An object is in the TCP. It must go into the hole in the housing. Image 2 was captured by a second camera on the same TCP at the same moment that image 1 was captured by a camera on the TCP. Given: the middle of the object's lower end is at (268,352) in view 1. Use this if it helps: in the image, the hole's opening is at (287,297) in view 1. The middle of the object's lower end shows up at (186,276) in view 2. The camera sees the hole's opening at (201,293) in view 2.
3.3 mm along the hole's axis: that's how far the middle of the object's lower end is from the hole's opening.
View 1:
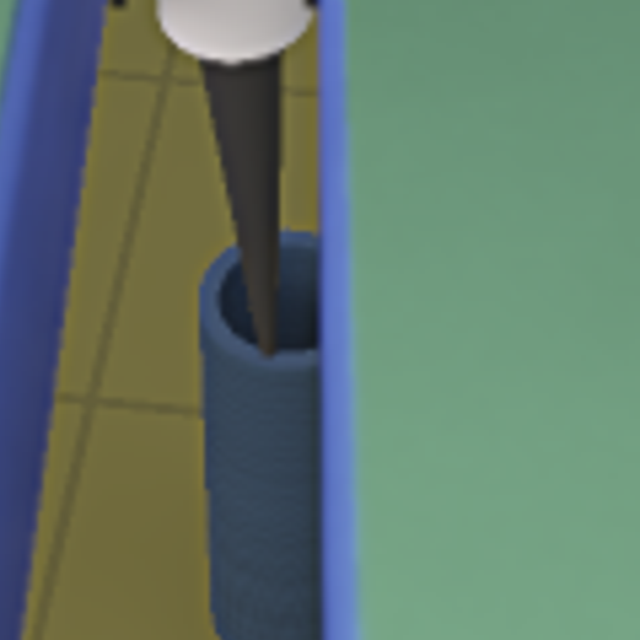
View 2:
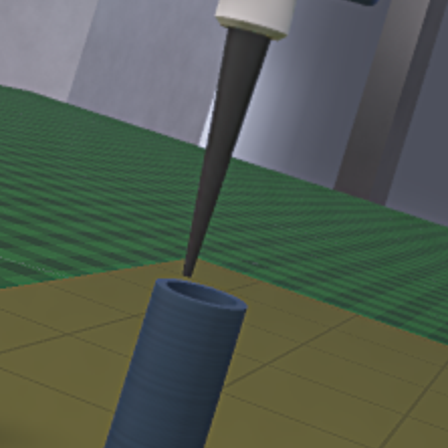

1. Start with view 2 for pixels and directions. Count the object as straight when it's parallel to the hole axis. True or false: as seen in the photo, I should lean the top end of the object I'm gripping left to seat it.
False

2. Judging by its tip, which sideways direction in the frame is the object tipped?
Right

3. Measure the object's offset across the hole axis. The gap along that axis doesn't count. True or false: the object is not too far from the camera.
True

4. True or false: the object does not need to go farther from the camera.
False
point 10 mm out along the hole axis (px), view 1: (286,214)
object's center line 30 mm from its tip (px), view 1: (243,77)
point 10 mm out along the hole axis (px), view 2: (221,230)
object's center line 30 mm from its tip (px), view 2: (239,73)
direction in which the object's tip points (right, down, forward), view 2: [-0.25, 0.97, -0.03]
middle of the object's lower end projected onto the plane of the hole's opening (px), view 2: (179,297)
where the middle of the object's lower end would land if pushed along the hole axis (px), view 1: (268,378)
